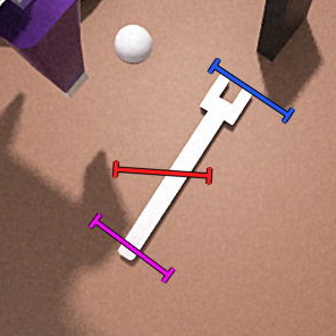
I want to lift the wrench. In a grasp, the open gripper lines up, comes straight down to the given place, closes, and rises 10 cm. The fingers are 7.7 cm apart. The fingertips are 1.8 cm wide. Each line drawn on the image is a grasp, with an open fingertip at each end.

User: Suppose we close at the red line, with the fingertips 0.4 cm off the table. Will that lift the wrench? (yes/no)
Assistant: yes
